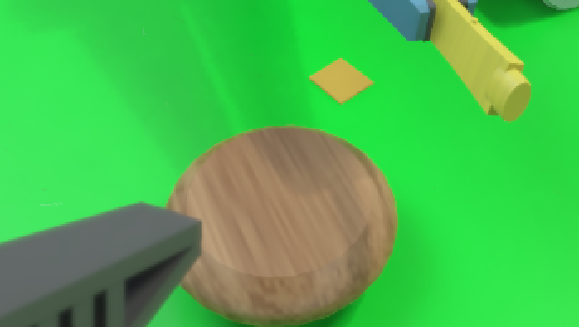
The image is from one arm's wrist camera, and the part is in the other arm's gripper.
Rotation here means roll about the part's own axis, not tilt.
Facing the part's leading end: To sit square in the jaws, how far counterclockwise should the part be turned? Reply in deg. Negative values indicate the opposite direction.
19
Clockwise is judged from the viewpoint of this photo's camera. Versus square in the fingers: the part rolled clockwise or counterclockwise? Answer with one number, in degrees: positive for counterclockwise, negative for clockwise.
-19
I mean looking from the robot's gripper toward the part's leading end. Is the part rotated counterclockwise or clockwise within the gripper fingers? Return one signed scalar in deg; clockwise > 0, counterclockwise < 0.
-19
